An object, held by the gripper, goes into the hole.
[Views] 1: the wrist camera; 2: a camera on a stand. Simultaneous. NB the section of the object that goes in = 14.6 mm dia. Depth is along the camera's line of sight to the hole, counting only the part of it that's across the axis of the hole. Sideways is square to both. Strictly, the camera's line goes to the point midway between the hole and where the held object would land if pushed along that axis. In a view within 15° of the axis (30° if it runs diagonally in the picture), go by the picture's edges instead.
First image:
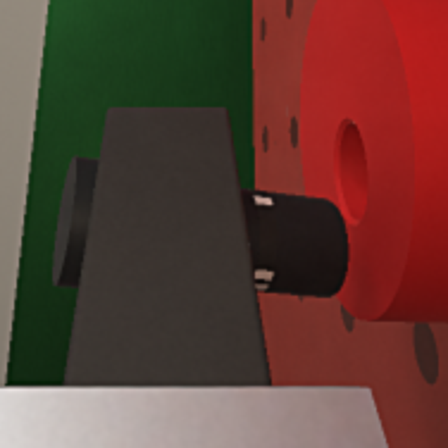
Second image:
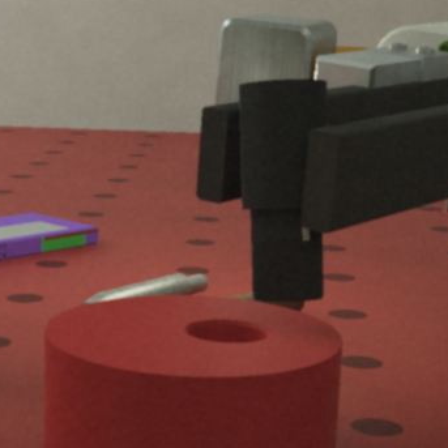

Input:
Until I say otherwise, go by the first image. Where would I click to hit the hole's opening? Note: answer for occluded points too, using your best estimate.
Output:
(349, 170)

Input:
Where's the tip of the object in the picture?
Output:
(328, 247)

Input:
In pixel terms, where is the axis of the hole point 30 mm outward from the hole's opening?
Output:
(184, 163)

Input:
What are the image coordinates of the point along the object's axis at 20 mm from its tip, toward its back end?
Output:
(213, 234)

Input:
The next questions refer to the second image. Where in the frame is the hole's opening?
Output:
(227, 330)

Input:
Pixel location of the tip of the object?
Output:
(288, 299)

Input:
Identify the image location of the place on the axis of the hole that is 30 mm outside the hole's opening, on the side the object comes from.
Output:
(233, 185)

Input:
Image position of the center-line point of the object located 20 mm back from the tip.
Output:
(285, 201)

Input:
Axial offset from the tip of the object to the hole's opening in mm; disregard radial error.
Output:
6.1 mm

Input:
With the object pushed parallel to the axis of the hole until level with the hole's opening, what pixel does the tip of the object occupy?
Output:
(286, 327)

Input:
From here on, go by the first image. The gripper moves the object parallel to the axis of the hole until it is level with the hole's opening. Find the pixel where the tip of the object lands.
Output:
(364, 248)

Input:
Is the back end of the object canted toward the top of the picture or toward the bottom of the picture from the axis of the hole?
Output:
up

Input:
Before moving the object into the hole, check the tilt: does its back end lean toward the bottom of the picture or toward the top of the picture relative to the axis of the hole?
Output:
up

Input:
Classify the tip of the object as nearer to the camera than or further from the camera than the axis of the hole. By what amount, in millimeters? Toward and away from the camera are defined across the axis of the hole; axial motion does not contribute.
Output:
4.4 mm nearer

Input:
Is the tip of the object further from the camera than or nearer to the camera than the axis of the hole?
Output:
nearer

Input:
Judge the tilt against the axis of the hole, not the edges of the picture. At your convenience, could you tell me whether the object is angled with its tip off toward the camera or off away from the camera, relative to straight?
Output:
Away

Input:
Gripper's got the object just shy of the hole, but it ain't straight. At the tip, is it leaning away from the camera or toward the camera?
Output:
Away
